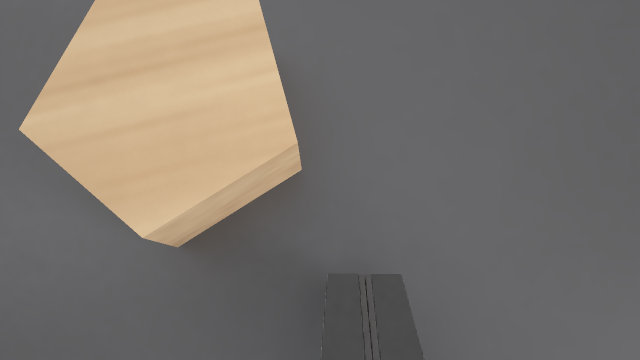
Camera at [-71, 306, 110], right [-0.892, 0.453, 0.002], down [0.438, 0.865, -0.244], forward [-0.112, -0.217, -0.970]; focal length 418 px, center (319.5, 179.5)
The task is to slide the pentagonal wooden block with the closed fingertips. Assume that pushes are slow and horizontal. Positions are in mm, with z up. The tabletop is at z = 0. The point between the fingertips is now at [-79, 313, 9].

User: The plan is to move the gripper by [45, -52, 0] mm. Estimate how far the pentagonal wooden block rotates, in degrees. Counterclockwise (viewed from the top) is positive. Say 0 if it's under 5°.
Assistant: -41
